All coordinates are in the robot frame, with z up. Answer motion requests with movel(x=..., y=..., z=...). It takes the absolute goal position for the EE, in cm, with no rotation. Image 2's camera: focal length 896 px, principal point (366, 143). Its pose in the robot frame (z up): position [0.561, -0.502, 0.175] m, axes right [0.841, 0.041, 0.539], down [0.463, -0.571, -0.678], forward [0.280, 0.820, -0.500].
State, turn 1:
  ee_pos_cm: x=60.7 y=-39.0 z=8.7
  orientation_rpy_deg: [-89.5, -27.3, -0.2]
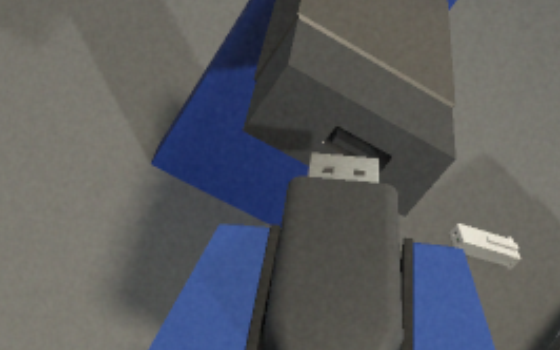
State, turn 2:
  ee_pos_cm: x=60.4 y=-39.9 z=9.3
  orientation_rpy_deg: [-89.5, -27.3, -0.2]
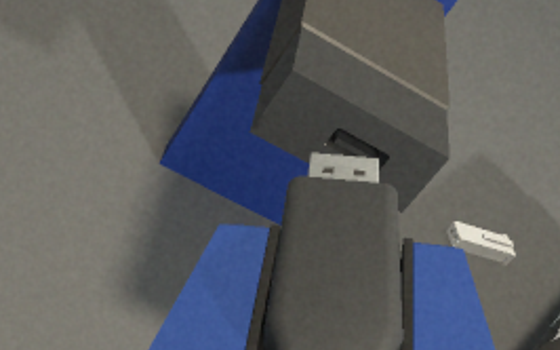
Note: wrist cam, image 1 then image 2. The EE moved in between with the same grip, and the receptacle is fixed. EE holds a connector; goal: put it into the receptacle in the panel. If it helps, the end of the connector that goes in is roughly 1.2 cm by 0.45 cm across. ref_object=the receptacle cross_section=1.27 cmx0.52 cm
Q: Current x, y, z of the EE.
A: x=60.4 y=-39.9 z=9.3
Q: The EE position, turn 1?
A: x=60.7 y=-39.0 z=8.7
